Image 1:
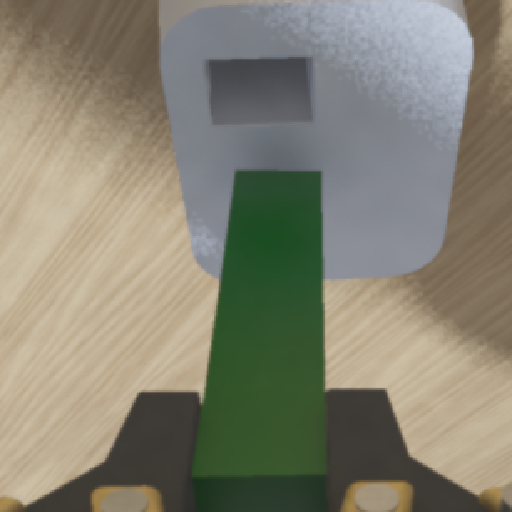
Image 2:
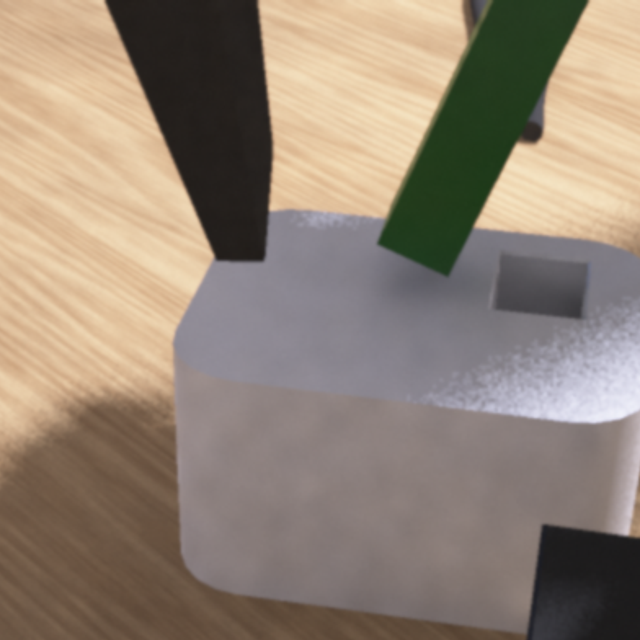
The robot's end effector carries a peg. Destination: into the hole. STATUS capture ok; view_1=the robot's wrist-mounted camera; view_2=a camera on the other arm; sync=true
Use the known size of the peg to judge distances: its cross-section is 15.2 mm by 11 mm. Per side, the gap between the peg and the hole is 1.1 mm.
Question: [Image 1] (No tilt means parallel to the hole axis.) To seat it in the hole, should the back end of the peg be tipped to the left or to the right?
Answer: right

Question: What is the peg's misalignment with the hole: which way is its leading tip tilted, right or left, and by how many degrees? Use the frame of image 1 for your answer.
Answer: Right, 4 degrees

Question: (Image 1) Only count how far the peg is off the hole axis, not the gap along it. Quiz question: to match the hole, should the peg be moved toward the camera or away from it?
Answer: Toward it

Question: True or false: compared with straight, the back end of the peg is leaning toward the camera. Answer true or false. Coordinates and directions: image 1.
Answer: true

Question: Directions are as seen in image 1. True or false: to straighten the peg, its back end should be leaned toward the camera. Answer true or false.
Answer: false

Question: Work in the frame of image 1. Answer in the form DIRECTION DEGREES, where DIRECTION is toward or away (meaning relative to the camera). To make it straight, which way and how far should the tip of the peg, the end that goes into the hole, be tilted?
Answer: toward 21

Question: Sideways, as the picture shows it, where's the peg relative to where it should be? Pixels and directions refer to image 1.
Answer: Too far right

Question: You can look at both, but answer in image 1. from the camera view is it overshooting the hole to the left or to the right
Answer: to the right

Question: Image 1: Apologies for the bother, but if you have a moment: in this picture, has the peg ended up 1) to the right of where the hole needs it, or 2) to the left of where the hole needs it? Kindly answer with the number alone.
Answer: 1
